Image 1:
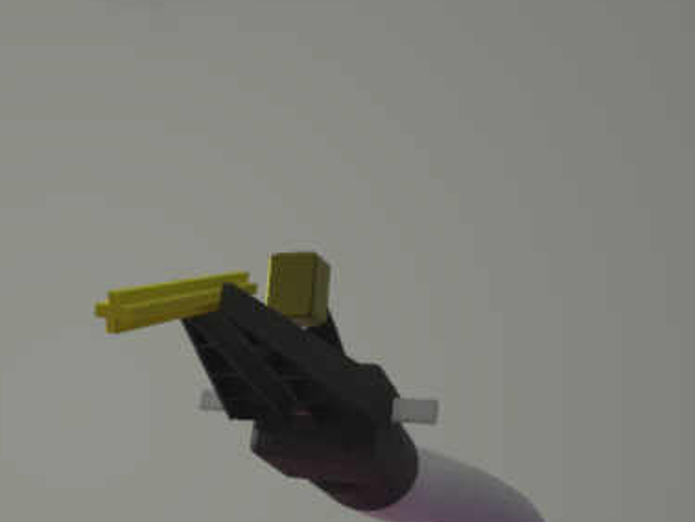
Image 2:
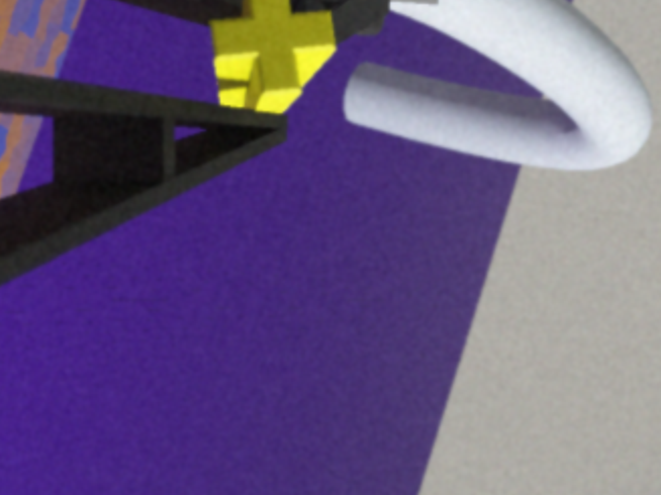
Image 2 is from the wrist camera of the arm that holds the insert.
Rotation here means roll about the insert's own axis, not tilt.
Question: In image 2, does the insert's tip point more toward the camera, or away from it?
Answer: Away
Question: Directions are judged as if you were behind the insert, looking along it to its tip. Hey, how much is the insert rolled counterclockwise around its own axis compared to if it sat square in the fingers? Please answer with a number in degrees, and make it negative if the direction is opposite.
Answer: 8
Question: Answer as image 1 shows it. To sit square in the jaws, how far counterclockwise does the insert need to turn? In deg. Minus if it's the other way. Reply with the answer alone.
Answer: 8
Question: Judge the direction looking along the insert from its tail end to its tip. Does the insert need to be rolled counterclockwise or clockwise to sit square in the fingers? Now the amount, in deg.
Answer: 8° clockwise
